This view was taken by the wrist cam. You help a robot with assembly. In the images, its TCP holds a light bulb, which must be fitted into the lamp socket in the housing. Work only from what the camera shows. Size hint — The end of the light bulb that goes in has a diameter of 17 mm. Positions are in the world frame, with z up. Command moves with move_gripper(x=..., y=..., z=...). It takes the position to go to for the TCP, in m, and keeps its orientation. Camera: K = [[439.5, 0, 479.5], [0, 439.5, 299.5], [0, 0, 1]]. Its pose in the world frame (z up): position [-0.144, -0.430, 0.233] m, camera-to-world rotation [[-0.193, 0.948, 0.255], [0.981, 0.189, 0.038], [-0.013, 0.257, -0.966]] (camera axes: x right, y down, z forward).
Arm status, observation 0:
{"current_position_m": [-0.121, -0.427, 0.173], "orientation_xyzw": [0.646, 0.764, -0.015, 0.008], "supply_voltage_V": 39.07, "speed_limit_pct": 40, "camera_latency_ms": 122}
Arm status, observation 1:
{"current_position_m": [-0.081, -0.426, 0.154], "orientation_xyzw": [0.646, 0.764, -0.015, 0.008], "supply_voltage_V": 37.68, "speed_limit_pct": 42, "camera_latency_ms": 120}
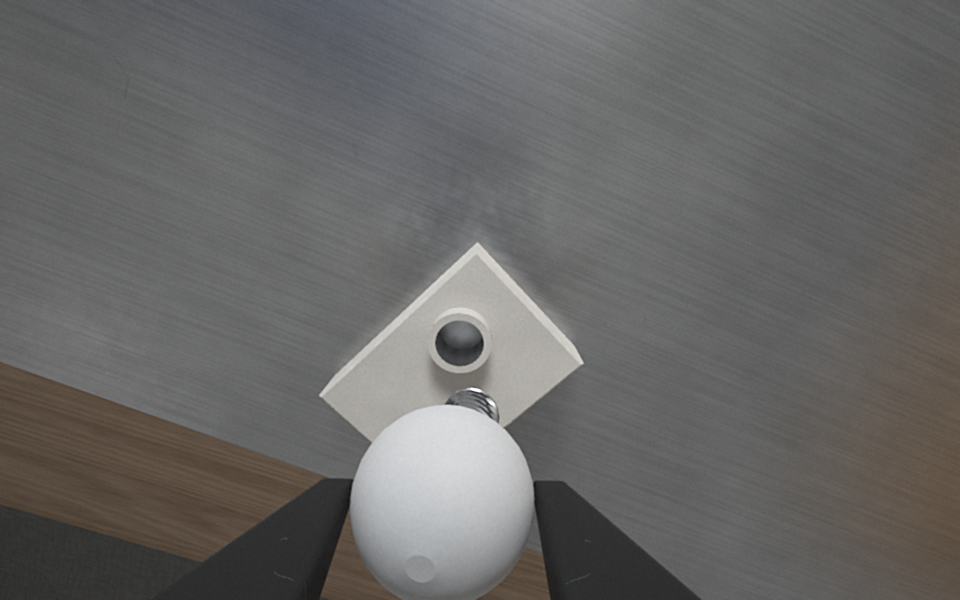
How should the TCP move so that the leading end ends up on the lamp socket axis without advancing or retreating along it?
move_gripper(x=-0.091, y=-0.433, z=0.154)
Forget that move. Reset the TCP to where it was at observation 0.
move_gripper(x=-0.121, y=-0.427, z=0.173)
